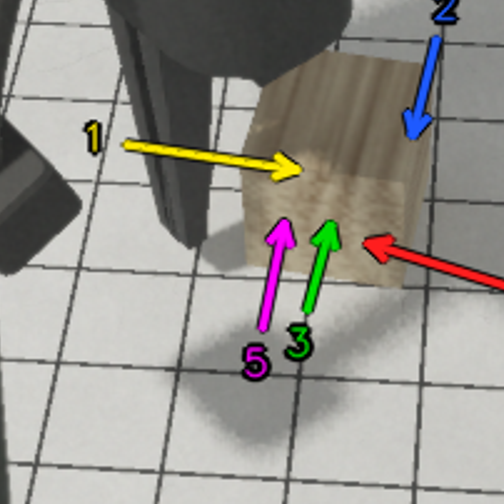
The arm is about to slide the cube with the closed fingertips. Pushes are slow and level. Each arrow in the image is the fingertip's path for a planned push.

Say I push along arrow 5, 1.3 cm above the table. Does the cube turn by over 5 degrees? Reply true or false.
true
